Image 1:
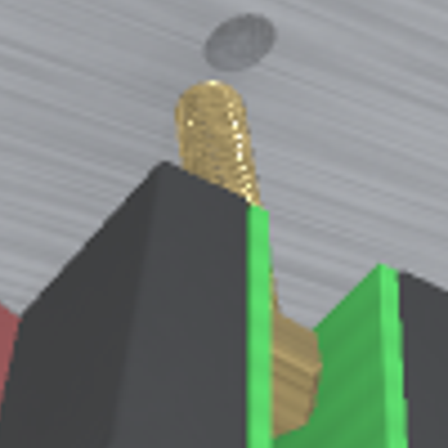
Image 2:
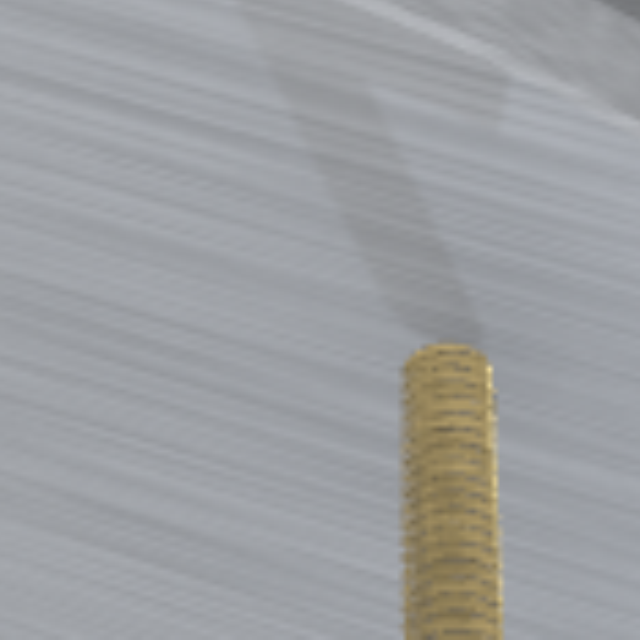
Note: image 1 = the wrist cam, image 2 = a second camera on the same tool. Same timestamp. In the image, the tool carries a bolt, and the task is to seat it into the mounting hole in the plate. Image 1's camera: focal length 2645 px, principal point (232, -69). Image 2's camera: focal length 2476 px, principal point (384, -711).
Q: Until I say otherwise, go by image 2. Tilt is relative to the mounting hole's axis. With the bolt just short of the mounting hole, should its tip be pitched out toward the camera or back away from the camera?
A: Out toward the camera
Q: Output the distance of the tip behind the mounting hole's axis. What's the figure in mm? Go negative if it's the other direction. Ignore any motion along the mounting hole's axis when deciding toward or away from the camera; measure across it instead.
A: -3.8
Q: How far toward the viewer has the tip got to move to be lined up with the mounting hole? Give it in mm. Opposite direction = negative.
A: -3.8
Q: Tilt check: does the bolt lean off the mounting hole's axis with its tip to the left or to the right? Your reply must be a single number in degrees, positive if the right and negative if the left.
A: -16
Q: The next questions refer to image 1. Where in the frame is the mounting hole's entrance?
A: (240, 43)
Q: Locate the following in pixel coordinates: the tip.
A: (209, 108)
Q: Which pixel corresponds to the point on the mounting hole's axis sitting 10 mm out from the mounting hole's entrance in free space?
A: (302, 165)
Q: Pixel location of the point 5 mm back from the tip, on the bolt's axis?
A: (217, 162)
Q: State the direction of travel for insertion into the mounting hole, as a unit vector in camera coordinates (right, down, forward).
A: [-0.32, -0.61, 0.72]
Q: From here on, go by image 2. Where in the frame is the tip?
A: (447, 368)
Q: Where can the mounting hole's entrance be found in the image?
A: (452, 397)
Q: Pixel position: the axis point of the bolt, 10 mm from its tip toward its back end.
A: (452, 595)
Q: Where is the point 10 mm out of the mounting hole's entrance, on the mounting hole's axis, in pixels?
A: (390, 611)
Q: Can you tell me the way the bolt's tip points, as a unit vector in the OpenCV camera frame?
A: [0.00, -0.52, 0.85]
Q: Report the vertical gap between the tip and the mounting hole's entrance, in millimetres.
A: 1.3 mm
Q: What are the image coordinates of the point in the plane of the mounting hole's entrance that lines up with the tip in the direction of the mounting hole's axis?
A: (454, 343)
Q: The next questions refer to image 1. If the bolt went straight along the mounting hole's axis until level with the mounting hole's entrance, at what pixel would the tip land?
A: (202, 93)
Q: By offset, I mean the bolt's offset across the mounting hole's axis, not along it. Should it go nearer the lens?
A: Yes
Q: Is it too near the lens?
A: No
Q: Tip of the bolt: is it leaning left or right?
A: Right.
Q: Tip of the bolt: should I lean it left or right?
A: Left.
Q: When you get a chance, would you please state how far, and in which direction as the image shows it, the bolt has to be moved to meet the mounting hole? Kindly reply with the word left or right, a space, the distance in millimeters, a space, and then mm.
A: right 3.1 mm
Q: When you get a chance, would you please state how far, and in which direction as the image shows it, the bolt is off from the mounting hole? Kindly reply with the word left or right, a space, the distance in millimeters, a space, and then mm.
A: left 3.1 mm
